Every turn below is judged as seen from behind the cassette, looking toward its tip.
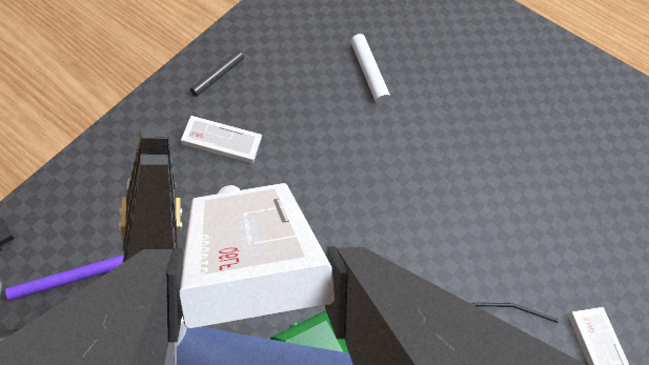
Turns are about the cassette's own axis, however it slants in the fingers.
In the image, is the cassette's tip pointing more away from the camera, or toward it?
Away

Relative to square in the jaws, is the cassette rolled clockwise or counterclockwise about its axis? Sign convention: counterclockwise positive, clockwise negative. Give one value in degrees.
+9

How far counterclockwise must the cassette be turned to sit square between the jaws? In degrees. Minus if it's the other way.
-9
